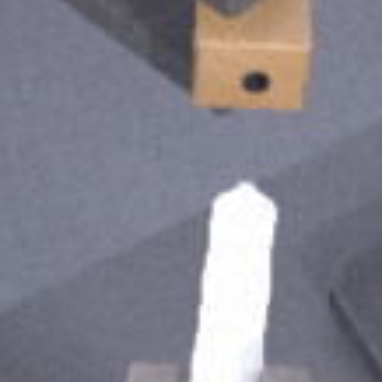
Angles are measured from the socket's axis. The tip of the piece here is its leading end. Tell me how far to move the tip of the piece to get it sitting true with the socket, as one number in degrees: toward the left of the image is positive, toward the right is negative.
5°
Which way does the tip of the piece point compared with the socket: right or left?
Right
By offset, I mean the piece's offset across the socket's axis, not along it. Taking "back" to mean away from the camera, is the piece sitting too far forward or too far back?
too far back
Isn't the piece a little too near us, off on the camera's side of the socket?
No
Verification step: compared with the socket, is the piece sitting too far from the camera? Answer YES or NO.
YES
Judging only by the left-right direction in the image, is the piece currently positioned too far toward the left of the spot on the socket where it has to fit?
Yes
